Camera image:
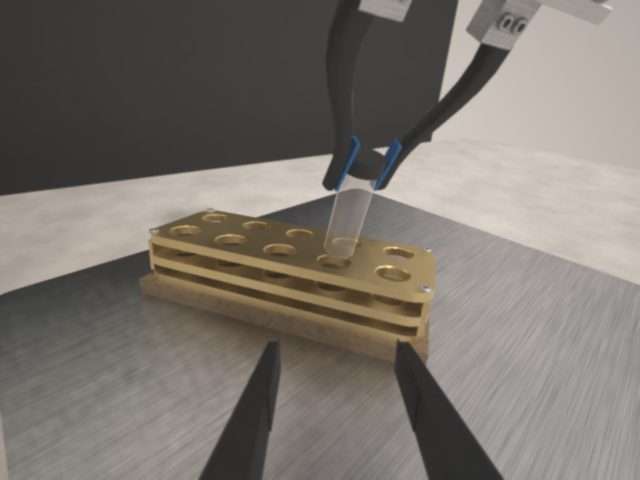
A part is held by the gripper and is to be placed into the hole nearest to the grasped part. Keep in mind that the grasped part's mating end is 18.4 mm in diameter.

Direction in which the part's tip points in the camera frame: [-0.18, 0.77, 0.61]
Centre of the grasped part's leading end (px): [338, 250]
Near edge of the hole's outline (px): [333, 267]
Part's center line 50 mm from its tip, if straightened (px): [347, 168]
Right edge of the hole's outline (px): [349, 263]
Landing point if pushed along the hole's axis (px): [336, 260]
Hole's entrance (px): [333, 261]
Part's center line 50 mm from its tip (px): [358, 178]
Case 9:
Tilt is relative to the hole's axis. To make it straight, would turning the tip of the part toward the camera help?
Yes
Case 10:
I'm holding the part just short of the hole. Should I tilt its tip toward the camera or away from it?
Toward the camera.
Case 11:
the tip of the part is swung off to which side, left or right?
left
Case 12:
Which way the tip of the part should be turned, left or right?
It should be turned to the right.
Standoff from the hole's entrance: 7.2 mm
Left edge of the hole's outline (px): [317, 259]
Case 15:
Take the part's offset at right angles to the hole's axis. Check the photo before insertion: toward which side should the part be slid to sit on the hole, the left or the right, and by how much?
The left, 1.9 mm
